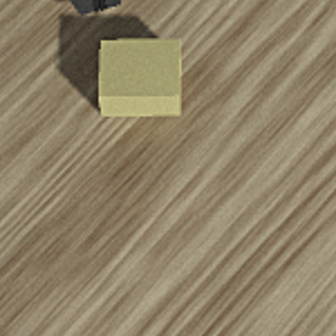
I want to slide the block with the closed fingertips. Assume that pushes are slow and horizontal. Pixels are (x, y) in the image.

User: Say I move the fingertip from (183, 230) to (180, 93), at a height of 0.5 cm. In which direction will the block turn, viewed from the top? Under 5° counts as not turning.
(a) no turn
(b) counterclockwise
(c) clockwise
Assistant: b
